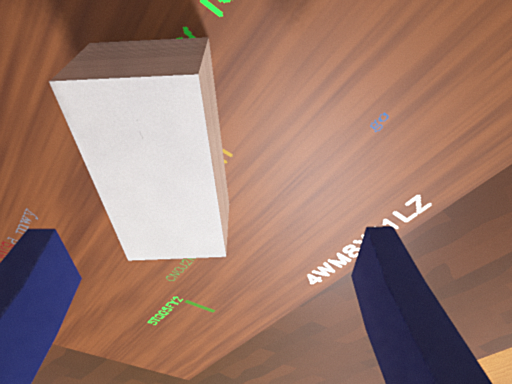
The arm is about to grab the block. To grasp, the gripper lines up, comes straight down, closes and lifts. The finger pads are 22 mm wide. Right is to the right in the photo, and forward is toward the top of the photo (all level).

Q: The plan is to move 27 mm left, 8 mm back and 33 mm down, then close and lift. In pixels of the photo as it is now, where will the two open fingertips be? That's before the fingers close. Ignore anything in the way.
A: (39, 199) and (260, 198)

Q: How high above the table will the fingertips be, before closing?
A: 42 mm

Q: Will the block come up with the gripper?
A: No

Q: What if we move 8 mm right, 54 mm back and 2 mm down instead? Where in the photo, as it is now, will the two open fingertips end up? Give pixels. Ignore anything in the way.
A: (141, 340) and (350, 337)

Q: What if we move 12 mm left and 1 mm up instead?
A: (24, 258) and (315, 255)

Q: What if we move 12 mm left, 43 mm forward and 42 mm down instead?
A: (31, 46) and (311, 47)

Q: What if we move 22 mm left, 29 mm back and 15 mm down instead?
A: (53, 273) and (274, 271)
